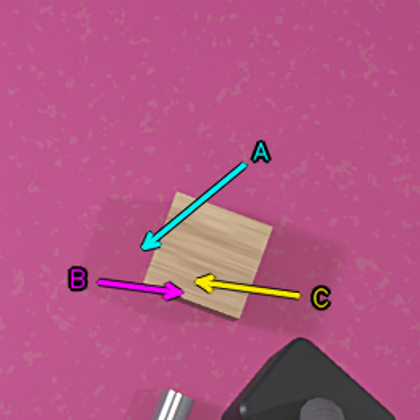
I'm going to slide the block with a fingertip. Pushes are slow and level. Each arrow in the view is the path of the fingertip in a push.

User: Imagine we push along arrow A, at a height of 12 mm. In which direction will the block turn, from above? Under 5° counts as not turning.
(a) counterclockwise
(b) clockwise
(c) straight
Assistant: a
